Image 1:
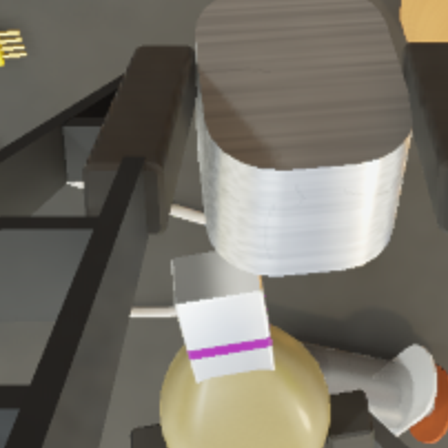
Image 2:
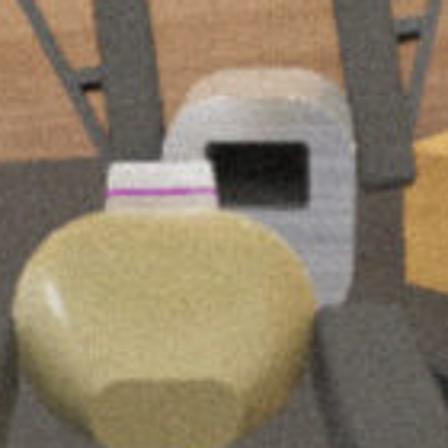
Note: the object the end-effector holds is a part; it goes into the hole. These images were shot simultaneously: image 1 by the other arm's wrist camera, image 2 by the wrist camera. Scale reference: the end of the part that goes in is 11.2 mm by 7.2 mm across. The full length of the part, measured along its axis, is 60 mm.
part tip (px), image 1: [215, 274]
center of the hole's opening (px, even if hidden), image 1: [297, 206]
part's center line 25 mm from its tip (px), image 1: [236, 369]
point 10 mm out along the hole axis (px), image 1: [293, 254]
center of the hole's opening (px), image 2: [256, 175]
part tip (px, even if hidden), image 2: [161, 192]
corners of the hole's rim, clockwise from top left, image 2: [208, 144], [305, 145], [305, 206], [209, 204]
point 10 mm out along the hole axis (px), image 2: [252, 197]
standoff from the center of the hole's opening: 1.15 cm
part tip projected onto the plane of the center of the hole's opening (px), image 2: [172, 167]
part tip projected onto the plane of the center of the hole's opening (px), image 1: [215, 219]
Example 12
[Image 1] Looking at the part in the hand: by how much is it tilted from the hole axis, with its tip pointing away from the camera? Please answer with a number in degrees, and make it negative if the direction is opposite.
-1
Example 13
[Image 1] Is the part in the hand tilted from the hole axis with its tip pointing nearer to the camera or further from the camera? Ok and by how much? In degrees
nearer, 1°
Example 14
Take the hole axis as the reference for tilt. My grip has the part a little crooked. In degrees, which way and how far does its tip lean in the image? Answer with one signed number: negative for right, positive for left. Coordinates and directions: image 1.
7°
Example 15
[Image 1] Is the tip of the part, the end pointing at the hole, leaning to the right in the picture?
No
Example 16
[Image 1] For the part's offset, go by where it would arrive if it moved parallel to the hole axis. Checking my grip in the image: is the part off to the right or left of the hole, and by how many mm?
Left, 9.8 mm
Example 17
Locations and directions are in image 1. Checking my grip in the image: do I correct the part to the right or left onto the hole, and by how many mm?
Right, 9.8 mm
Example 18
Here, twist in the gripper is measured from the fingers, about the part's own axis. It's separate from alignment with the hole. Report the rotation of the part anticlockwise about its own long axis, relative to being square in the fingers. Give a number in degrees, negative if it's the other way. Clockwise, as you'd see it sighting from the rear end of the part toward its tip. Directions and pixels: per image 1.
0
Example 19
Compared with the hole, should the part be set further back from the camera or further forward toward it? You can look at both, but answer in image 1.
Further back
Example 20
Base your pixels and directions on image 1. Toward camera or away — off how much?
2.4 mm toward the camera.
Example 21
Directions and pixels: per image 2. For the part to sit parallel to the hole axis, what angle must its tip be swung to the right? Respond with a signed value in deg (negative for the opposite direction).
7
